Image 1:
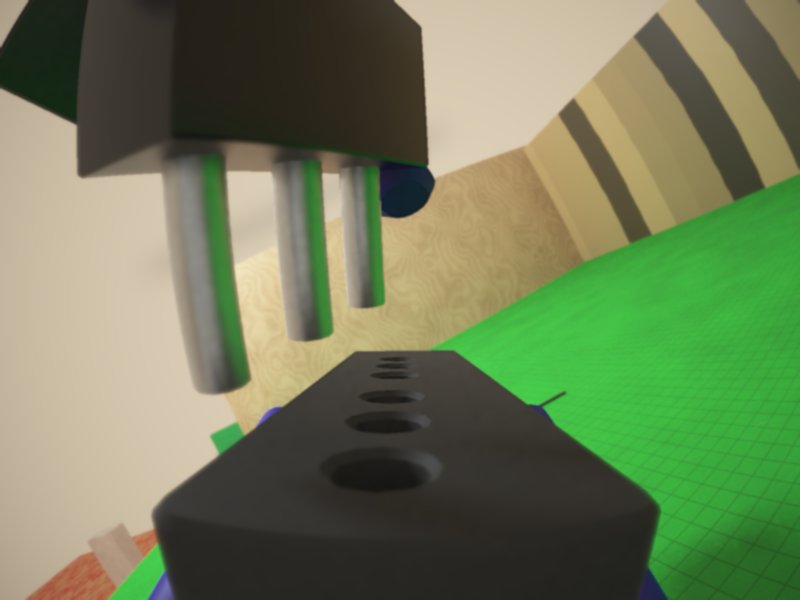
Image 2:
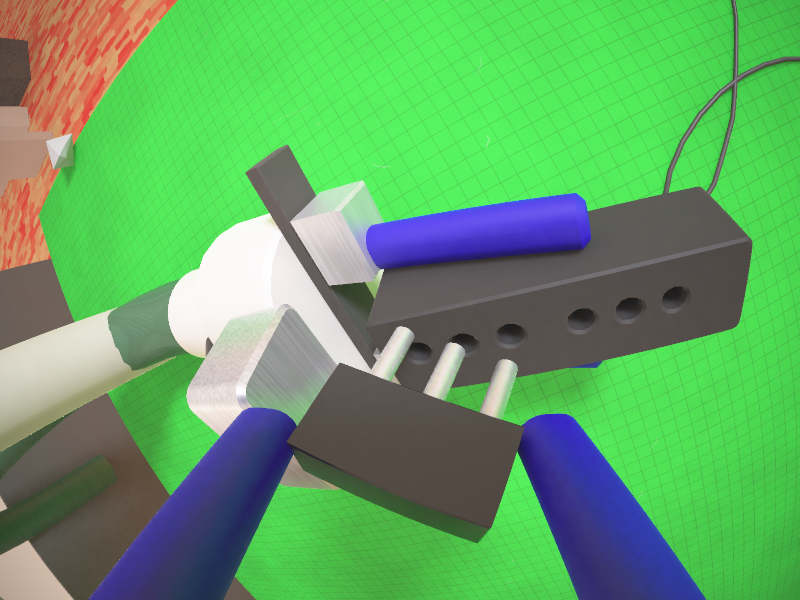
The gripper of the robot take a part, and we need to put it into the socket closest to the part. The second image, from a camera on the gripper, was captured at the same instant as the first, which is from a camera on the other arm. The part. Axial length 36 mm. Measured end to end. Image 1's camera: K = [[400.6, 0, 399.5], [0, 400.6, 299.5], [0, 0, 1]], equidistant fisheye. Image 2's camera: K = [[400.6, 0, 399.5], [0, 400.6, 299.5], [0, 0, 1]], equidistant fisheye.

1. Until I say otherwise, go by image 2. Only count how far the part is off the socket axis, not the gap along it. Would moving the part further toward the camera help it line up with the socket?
No

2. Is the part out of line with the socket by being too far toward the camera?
Yes

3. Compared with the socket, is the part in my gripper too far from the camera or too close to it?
It's too close to the camera.

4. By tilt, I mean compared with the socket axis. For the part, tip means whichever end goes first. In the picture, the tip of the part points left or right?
right

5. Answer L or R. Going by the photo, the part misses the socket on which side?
L

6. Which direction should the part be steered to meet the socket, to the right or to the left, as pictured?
It should be steered to the right.

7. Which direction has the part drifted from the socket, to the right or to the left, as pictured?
It has drifted to the left.

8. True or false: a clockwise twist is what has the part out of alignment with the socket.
True

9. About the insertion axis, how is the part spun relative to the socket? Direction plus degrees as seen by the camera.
CW 23.2°

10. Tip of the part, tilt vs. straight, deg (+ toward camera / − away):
3.9°

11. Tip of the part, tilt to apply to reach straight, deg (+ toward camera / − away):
-3.9°
